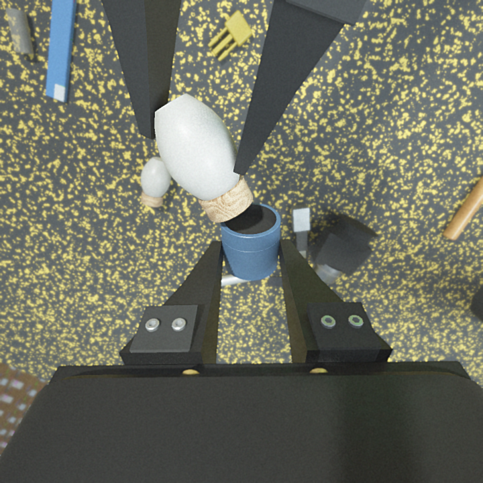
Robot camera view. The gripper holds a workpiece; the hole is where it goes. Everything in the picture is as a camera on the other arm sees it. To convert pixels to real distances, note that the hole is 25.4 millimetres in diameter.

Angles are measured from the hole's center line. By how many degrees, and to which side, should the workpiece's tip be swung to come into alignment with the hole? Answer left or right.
25 degrees, left
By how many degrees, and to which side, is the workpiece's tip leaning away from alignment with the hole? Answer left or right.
25 degrees, right
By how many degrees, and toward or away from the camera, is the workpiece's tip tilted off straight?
9 degrees, toward the camera.
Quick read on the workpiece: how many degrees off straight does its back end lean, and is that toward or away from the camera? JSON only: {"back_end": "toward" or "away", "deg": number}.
{"back_end": "away", "deg": 9}
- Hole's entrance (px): (250, 218)
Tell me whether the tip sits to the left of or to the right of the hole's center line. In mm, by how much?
8.3 mm left
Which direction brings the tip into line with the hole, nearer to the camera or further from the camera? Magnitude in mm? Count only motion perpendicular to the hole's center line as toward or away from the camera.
3.5 mm further
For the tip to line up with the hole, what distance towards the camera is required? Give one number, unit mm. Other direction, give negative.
-3.5
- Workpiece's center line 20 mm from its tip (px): (209, 169)
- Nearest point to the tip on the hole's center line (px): (249, 203)
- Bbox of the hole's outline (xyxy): [224, 204, 276, 234]
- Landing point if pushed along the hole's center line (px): (232, 223)
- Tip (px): (231, 208)
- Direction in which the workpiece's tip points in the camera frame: [0.46, 0.76, 0.45]
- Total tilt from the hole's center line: 27°
